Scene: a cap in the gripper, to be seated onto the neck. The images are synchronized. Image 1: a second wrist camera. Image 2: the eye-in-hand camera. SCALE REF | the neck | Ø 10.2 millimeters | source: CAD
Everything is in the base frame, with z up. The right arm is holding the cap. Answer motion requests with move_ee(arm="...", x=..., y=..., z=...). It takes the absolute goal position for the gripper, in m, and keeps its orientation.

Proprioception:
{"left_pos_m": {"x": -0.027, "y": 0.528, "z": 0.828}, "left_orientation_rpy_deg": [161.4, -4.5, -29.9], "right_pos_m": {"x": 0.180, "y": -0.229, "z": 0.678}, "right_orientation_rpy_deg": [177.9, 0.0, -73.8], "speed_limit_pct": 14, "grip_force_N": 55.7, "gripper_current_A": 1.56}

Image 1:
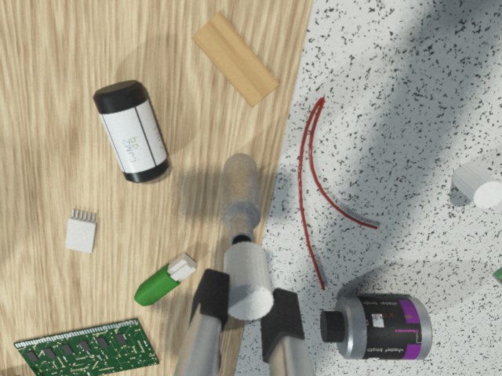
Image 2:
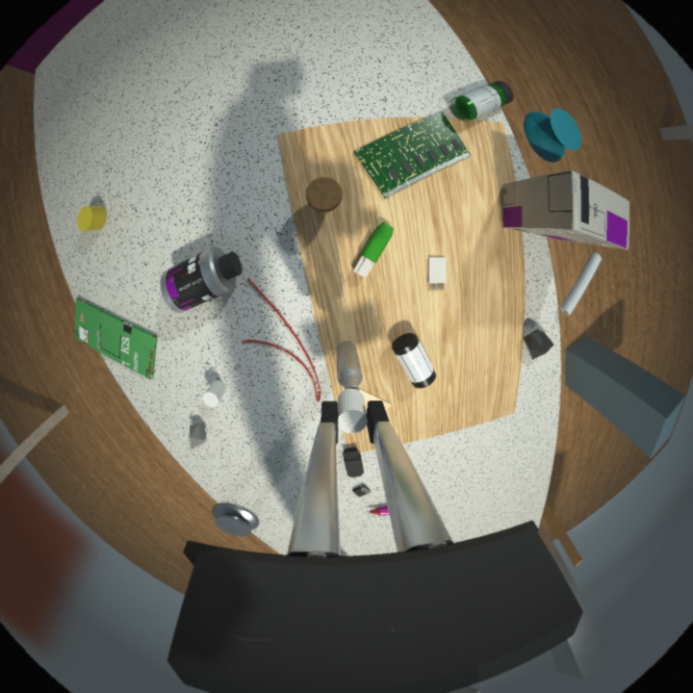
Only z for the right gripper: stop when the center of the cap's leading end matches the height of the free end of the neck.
move_ee(arm="right", x=0.180, y=-0.229, z=0.668)
